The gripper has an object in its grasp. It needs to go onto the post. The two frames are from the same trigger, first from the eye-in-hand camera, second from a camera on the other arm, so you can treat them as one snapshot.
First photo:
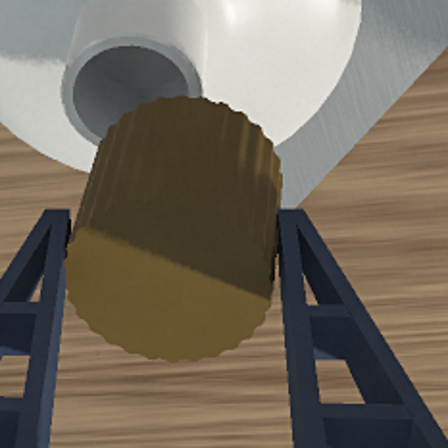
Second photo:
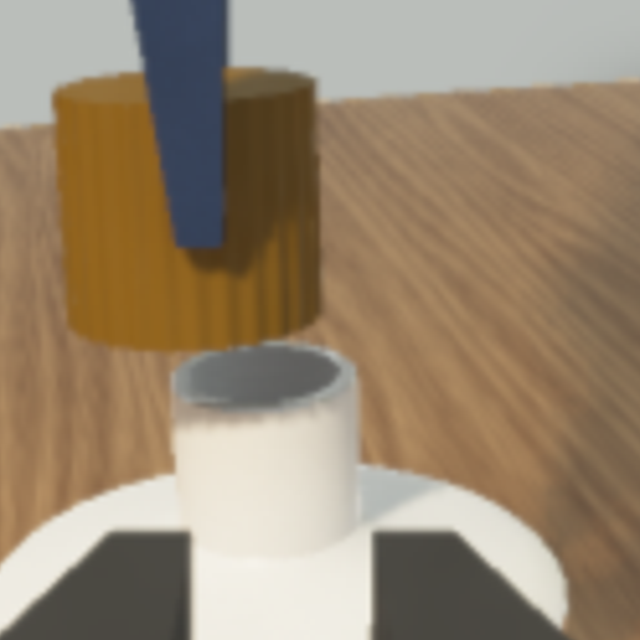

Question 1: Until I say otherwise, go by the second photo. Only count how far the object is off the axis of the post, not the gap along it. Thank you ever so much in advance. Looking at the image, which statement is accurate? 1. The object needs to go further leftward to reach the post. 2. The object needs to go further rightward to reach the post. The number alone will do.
2
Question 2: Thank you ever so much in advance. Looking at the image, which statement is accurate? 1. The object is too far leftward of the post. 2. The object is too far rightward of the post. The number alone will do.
1
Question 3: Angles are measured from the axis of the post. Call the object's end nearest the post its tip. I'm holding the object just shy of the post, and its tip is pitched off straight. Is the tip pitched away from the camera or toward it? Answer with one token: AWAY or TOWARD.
TOWARD
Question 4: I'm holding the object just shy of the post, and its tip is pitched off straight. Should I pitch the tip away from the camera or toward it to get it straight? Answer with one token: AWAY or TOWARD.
AWAY
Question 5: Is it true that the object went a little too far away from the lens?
No
